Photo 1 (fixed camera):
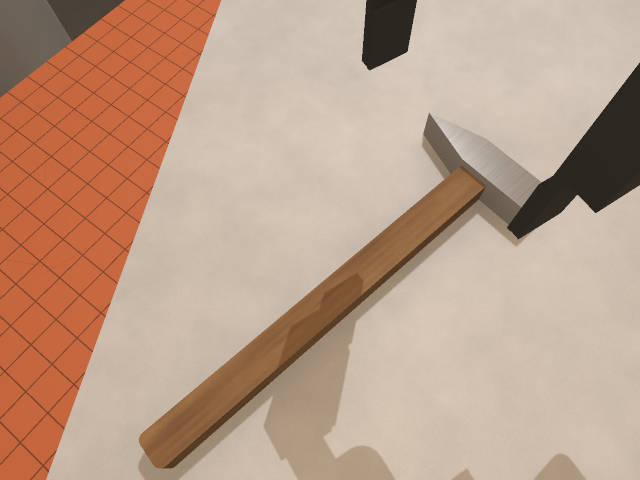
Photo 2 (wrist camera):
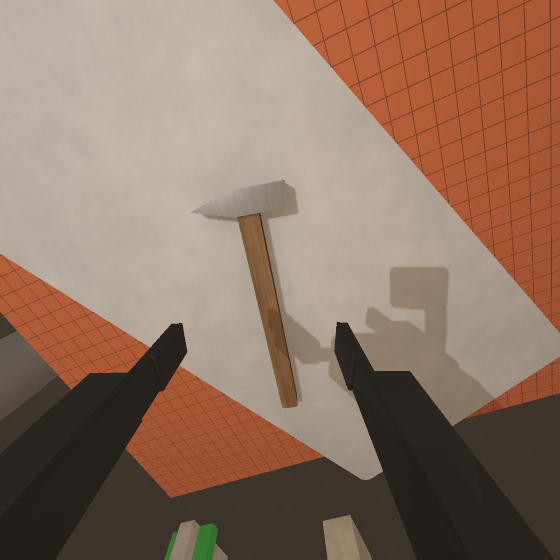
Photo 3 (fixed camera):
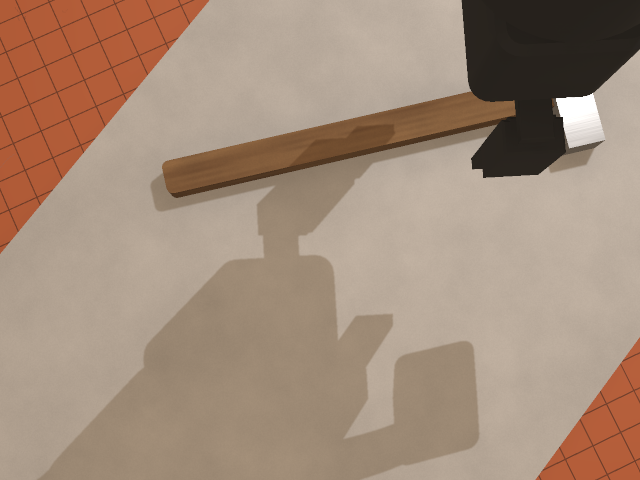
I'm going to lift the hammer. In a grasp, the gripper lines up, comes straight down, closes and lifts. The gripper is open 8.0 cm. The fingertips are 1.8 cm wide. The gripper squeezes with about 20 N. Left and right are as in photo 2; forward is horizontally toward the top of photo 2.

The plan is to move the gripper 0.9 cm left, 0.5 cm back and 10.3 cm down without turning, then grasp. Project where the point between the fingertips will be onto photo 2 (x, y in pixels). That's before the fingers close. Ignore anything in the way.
(259, 281)

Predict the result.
It's held firmly, and lifts cleanly.

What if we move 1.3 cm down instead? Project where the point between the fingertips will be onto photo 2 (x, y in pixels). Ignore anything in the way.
(261, 324)

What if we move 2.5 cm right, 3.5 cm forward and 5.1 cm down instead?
(300, 252)

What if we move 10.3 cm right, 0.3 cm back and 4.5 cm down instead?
(407, 305)

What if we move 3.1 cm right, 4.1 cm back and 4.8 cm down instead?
(305, 346)

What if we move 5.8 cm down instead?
(266, 294)

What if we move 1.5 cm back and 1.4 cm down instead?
(262, 345)

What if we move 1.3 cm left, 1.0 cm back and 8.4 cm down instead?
(254, 293)

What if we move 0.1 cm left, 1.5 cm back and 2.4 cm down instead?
(262, 335)
